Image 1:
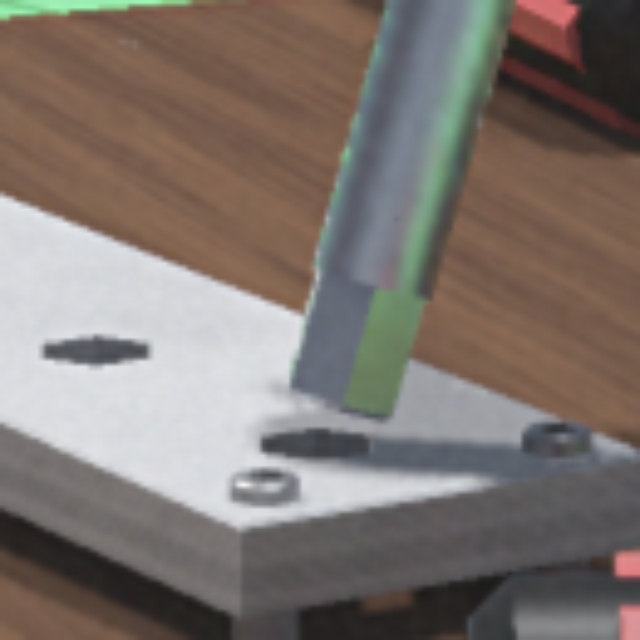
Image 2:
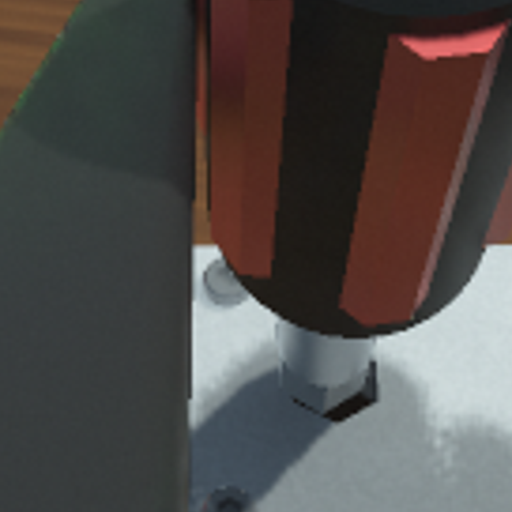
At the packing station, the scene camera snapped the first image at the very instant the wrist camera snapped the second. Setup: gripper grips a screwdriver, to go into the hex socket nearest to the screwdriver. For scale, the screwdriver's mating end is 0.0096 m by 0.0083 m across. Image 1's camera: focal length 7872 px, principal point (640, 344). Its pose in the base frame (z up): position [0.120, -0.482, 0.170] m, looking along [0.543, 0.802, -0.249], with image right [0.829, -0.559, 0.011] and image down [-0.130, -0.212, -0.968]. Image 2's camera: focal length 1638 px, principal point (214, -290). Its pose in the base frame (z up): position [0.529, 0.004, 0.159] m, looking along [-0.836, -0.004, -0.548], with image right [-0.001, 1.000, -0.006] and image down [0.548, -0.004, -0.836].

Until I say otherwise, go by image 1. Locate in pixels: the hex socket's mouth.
(317, 444)
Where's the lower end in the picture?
(336, 407)
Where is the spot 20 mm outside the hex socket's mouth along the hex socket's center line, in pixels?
(318, 191)
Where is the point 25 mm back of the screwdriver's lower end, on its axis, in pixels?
(425, 93)
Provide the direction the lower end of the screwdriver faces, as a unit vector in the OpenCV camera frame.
[-0.28, 0.96, 0.06]
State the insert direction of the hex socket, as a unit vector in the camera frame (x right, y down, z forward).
[-0.01, 0.97, 0.25]
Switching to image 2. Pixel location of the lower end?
(319, 365)
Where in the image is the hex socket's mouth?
(334, 379)
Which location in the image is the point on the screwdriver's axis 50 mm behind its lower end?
(353, 168)
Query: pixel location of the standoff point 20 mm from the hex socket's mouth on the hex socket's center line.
(341, 249)
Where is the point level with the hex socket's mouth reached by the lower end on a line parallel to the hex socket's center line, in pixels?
(319, 385)
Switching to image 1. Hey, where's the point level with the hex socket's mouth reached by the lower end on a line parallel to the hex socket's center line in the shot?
(336, 447)
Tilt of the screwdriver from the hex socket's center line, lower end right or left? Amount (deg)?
Left, 16 degrees
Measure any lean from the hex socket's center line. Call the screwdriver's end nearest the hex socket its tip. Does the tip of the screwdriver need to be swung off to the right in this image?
Yes.
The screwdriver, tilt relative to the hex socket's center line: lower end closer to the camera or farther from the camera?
Closer
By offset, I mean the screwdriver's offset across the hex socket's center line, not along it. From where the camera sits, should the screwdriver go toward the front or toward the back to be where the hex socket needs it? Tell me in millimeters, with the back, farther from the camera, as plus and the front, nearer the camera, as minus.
+1 mm
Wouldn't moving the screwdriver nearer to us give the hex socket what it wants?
No
